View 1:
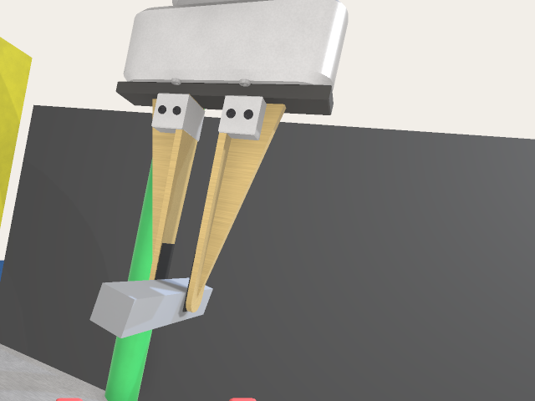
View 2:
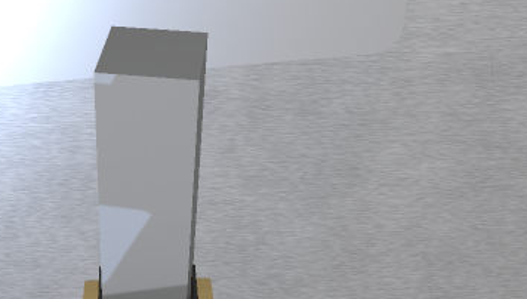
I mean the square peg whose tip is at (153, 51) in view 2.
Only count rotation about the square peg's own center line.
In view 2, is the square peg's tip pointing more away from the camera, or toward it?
toward
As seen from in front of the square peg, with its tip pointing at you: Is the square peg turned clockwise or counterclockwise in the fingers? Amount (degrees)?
8.7 degrees clockwise
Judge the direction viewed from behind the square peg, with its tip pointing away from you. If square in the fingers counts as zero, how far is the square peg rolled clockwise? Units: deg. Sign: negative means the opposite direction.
-8.7
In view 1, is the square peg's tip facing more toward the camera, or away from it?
toward
